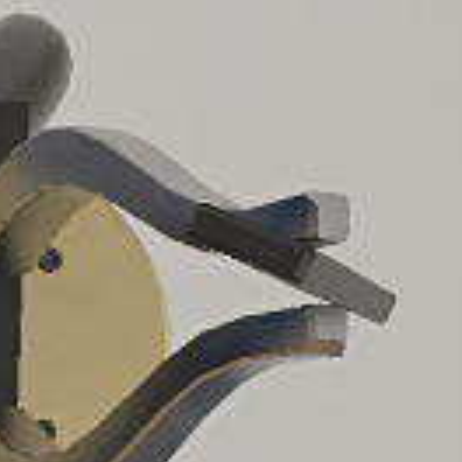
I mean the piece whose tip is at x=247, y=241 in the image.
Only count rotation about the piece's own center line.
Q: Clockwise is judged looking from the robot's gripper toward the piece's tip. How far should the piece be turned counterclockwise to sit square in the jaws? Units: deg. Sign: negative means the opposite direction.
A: -24

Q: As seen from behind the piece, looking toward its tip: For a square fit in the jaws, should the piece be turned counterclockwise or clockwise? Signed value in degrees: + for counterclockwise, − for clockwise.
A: -24

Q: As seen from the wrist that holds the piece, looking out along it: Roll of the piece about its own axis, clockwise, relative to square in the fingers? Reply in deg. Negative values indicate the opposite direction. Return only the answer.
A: -24
